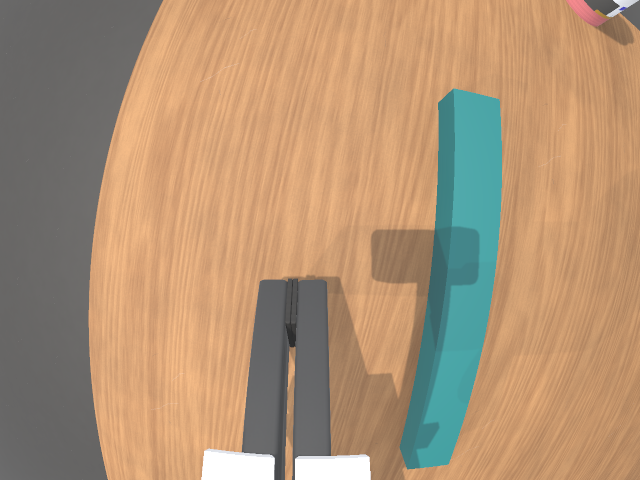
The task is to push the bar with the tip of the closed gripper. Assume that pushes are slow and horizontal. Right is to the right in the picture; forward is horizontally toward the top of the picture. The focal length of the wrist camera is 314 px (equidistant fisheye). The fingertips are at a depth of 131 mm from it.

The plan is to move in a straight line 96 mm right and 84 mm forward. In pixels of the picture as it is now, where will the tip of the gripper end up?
(497, 113)

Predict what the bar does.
It slides, and turns clockwise by about 20° (seen from above).

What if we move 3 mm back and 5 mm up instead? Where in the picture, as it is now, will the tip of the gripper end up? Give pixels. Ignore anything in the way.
(295, 304)

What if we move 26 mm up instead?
(289, 311)

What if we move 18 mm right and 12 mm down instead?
(335, 287)

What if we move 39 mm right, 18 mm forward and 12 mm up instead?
(393, 254)
